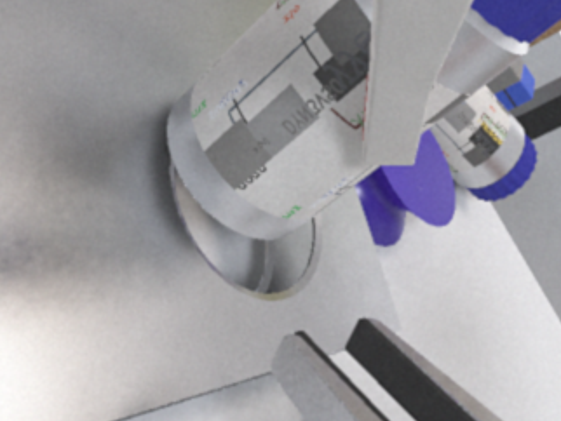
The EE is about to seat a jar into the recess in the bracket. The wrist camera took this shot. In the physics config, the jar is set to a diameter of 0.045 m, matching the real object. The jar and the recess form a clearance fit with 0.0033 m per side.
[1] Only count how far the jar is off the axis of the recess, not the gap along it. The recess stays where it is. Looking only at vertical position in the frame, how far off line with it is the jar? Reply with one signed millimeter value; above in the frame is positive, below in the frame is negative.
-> +8.9 mm
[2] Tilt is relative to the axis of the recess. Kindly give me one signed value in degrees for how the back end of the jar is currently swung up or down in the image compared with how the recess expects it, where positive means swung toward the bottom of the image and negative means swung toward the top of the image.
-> -9°
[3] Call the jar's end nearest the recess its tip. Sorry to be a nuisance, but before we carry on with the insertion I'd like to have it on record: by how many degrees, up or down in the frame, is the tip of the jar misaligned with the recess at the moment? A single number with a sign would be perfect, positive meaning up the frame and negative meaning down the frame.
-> -9°
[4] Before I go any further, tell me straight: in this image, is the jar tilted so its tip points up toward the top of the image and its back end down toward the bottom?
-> No
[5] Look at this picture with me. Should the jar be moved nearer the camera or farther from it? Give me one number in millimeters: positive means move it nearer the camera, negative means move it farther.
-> -4.5 mm
